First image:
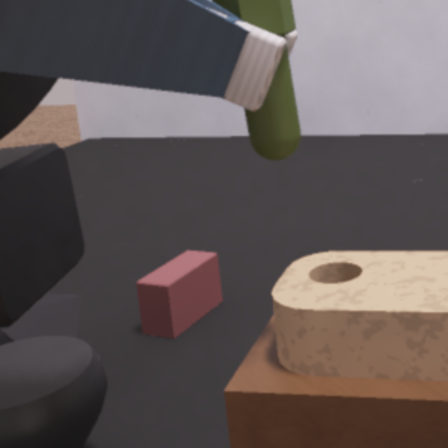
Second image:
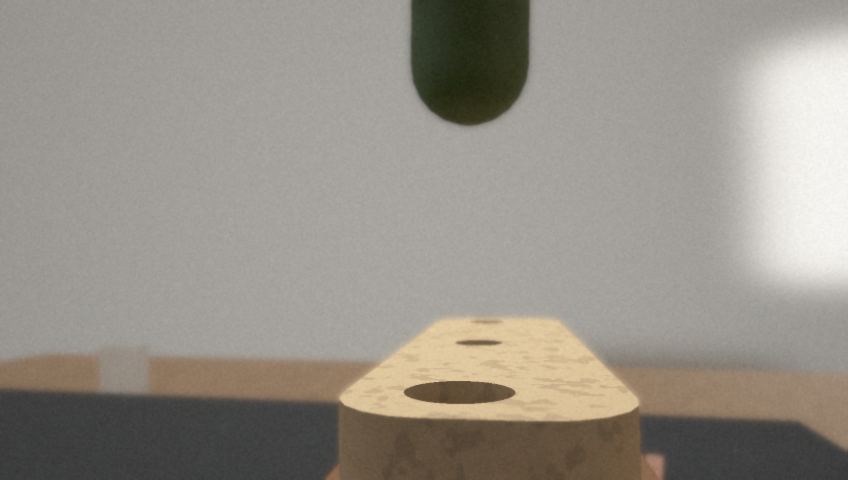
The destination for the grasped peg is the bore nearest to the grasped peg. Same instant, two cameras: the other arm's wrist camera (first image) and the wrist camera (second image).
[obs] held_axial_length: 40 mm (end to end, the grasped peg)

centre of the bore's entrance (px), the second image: [459, 391]
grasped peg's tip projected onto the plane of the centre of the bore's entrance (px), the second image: [473, 414]
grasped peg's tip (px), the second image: [469, 124]
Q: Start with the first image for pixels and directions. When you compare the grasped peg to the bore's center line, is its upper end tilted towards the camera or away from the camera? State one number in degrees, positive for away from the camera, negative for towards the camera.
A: 0
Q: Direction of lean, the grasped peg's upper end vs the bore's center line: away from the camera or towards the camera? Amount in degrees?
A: 0°
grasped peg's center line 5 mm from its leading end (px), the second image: [469, 69]
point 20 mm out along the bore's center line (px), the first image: [328, 184]
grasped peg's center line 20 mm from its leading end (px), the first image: [263, 66]
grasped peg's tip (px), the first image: [279, 159]
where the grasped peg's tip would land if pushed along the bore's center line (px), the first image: [290, 275]
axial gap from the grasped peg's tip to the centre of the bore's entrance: 26.4 mm
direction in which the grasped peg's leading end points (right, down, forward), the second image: [-0.01, 1.00, 0.02]
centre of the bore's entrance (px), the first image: [335, 272]
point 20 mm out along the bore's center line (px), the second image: [456, 205]
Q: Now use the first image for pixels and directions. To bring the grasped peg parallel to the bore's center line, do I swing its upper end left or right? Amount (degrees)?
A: 4° right
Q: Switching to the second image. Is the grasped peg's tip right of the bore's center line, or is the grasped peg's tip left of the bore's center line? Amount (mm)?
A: 1.3 mm right
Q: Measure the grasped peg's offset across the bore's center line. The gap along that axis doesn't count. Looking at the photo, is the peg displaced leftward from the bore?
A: No
